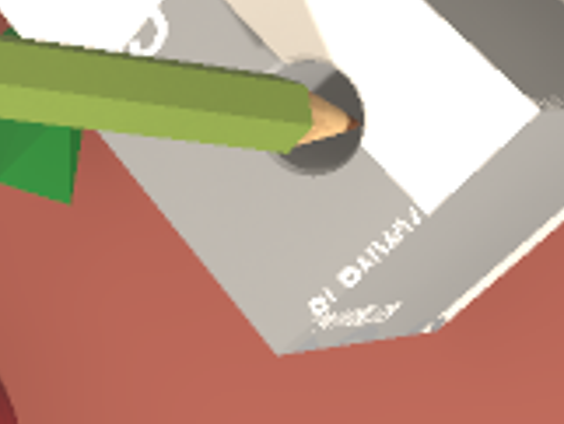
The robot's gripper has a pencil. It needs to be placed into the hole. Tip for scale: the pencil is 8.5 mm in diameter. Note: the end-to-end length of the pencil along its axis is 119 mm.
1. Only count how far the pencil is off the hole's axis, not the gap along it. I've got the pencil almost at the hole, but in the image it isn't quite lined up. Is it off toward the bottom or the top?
bottom
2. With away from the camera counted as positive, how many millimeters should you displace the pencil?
5.6 mm
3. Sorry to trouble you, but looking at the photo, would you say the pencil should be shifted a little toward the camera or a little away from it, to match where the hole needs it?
away
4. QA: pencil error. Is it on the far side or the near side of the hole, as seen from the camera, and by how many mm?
Near side, 5.6 mm
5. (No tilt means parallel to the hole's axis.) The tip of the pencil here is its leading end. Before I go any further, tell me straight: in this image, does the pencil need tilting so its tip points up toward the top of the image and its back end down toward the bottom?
Yes
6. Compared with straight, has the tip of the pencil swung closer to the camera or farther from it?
closer
